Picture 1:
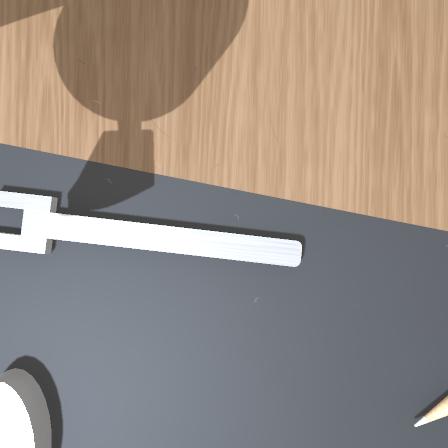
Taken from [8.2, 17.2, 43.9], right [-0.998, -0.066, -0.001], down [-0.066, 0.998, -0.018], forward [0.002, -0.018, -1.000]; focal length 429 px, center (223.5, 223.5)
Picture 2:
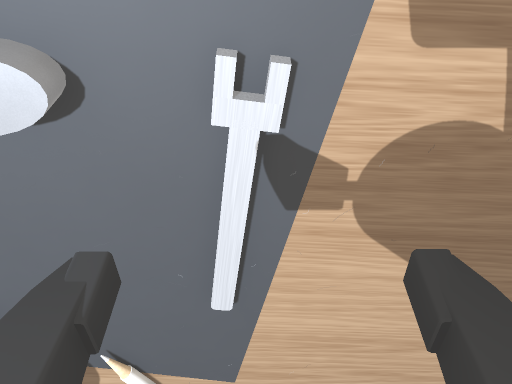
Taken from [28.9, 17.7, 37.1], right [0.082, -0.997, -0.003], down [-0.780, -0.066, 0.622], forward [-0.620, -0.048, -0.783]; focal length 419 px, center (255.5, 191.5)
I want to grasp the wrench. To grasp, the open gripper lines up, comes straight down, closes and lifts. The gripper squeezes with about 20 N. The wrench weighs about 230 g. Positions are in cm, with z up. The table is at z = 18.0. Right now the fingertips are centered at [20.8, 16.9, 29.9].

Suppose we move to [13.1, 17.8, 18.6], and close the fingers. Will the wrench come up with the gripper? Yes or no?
Yes

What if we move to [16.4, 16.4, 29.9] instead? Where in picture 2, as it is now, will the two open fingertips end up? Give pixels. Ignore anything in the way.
[152, 359] and [382, 358]

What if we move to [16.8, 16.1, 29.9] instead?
[161, 352] and [395, 351]

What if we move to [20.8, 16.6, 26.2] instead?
[157, 182] and [385, 180]
